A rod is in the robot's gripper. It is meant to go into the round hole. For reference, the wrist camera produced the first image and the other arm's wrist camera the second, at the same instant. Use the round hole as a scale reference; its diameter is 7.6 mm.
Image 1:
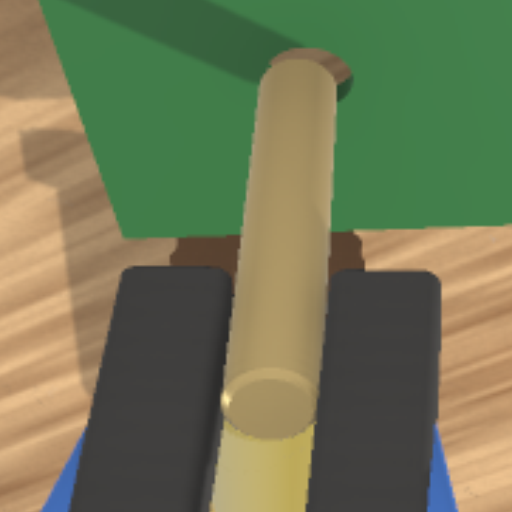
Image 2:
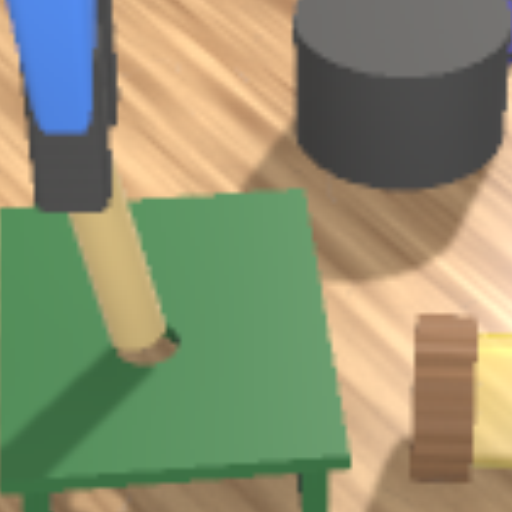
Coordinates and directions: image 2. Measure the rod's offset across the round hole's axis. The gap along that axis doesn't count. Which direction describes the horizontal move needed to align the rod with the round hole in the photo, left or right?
Right
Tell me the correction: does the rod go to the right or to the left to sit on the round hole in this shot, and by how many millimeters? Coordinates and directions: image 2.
To the right, 1 millimeter
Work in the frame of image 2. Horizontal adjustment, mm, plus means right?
1 mm
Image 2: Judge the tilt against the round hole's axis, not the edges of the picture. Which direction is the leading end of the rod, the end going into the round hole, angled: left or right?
right
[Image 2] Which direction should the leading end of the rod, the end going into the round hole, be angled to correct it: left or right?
left
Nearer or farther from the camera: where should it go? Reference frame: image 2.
farther
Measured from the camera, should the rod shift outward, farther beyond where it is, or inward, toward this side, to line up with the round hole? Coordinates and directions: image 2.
Outward
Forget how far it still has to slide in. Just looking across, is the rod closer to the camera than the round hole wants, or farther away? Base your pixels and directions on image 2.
closer
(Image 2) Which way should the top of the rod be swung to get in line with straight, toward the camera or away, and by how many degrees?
Toward the camera, 5°
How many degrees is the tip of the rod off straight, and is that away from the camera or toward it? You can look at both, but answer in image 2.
5°, toward the camera
